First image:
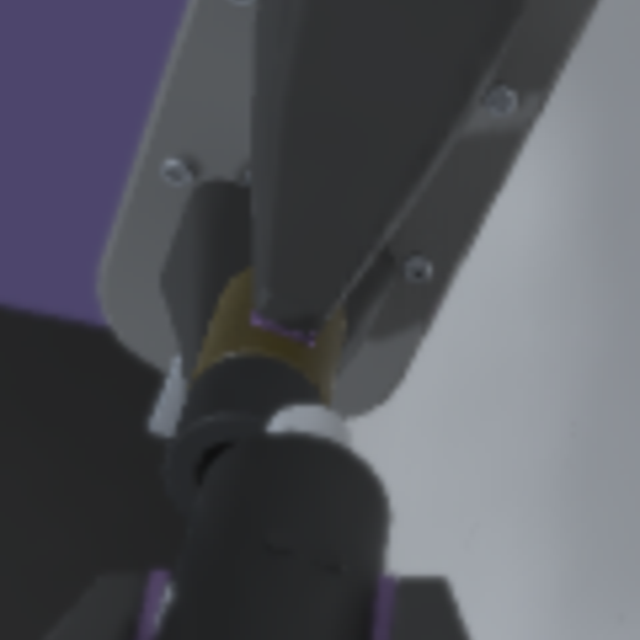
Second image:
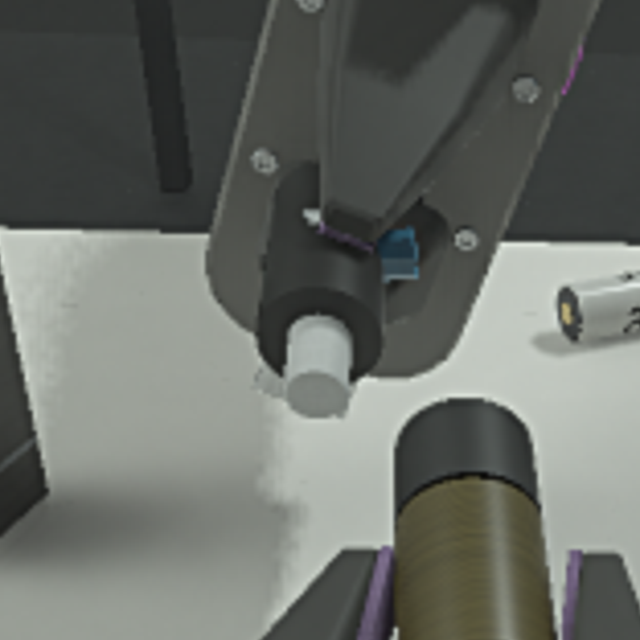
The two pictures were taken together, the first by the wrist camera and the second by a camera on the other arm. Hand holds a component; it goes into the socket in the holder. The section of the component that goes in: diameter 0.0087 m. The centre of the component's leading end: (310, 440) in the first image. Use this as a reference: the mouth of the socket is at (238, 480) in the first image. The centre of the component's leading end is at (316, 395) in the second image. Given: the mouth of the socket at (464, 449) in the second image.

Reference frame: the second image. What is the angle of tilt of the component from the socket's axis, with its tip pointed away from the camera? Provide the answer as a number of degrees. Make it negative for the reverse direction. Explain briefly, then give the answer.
Tip at (316, 395)
30 mm back along its center line: (324, 276)
If it were straight, that would be at (324, 276)
The difference has a component of 0.0 px closer to the camera
At about 5.55 px/mm, that's 0.0 / 5.55 = 0.0 mm
Its rear end leans asin(0.0 / 30) = 0° that way
=> 0
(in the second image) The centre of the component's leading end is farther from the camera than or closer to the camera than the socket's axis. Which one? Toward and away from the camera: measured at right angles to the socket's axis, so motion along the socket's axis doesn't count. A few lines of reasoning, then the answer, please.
The second image: tip at (316, 395), socket at (464, 449)
The first image: tip at (310, 440), socket at (238, 480)
Let g be the gap along the axis, d the offset away from the second image's camera, and s the offset to the right in the second image
s ≈ -19.1 mm
In the second image it looks 8.6 mm out along the axis: 0.64 g - 0.76 d - 0.07 s = 8.6
In the first image it looks 5.8 mm across the axis (right is positive): 1.0 d + 0.02 s = 5.8
Solving: g = 18.7 mm, d = 6.2 mm
=> Farther
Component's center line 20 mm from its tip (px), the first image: (286, 555)
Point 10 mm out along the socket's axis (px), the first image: (225, 529)
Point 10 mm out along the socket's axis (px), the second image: (461, 401)
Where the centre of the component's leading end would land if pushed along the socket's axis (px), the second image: (309, 485)
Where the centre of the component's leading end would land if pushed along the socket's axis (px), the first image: (328, 352)
